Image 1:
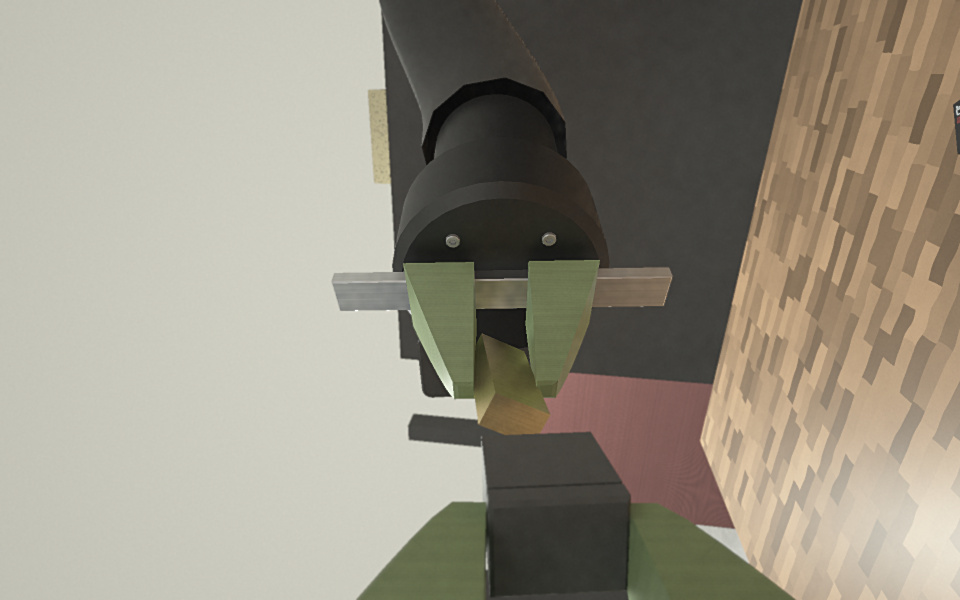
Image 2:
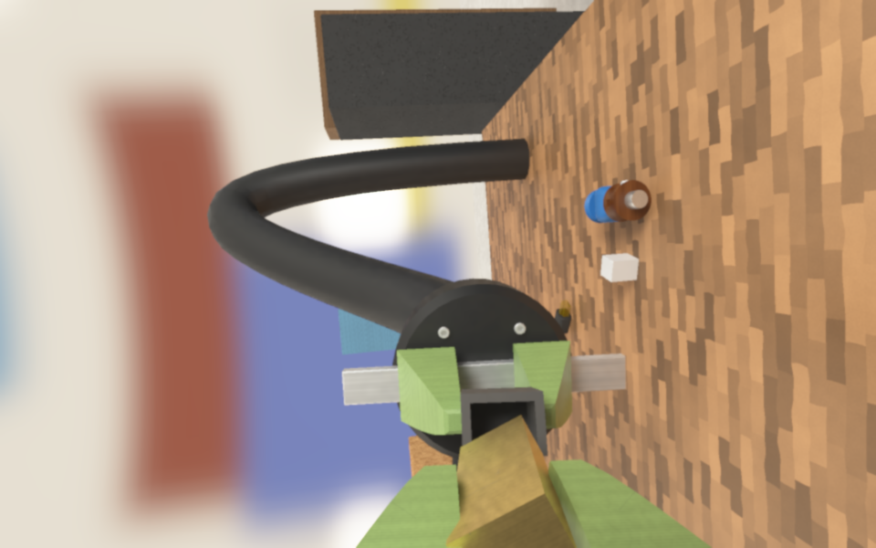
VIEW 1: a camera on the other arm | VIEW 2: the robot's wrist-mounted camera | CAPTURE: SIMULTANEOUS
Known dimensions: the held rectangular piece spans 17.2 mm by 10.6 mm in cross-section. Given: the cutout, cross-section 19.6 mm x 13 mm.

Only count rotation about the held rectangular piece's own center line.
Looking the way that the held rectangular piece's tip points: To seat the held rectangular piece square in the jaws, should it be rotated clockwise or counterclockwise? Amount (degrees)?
27° clockwise
